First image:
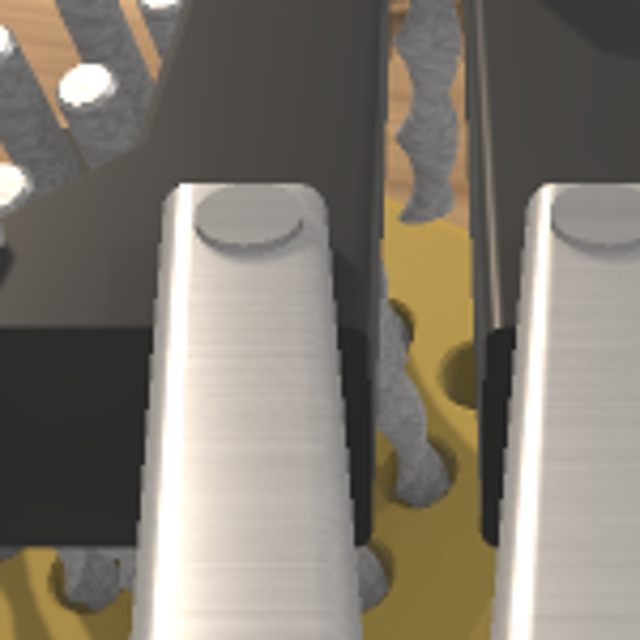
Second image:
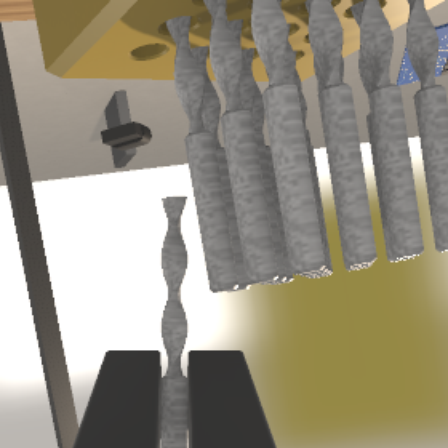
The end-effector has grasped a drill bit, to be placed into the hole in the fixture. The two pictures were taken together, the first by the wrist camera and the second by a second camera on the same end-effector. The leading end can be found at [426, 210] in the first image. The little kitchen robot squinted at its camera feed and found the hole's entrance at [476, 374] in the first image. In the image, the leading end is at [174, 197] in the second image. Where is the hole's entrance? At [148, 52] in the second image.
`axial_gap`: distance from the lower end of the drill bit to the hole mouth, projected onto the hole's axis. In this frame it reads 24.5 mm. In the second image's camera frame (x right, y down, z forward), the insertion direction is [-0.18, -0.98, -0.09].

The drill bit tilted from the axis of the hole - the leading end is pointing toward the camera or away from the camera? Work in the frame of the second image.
Away
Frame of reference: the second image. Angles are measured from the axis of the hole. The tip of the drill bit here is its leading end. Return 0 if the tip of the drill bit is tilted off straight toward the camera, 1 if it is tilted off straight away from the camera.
1
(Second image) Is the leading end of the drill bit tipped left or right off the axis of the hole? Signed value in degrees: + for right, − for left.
9.9
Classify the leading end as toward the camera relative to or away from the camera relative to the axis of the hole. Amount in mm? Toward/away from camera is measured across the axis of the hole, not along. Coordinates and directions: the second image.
Toward, 0.1 mm
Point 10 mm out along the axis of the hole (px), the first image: [457, 311]
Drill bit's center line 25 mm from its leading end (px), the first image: [426, 19]
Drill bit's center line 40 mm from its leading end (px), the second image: [174, 430]
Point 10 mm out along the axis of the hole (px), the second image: [159, 112]
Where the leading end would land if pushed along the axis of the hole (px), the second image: [148, 52]
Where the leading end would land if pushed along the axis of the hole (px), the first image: [476, 375]
